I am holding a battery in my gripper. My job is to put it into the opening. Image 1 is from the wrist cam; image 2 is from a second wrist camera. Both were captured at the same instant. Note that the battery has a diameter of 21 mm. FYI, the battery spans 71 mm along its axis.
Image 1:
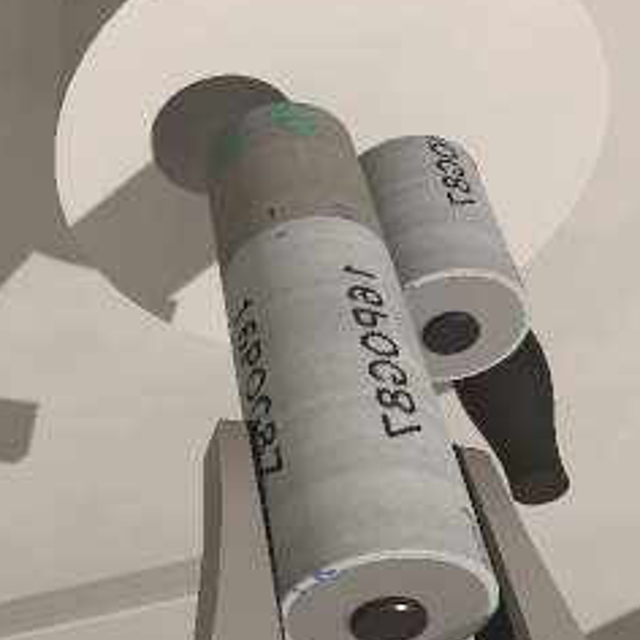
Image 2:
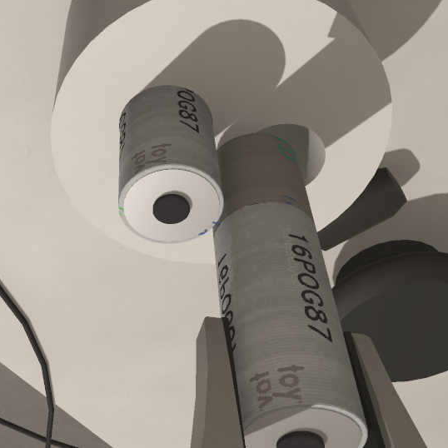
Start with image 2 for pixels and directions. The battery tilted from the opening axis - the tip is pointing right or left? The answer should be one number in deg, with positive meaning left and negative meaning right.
-1.4
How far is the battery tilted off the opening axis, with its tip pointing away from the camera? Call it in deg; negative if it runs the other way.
0.8
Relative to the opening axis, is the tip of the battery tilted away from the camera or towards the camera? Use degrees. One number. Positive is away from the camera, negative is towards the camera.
0.8
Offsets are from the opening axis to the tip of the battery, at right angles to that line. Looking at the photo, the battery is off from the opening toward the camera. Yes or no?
Yes
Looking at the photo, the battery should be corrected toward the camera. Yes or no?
No
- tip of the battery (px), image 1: (278, 162)
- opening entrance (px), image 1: (224, 138)
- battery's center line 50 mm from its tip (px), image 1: (346, 446)
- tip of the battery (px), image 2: (252, 169)
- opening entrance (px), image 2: (280, 161)
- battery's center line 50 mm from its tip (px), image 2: (282, 340)
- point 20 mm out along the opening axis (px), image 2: (294, 217)
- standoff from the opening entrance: 4.4 mm
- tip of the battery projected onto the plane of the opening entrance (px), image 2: (250, 158)
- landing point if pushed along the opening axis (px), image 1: (274, 143)
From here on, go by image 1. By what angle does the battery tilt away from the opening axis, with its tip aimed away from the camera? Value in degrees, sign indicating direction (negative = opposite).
-0.7
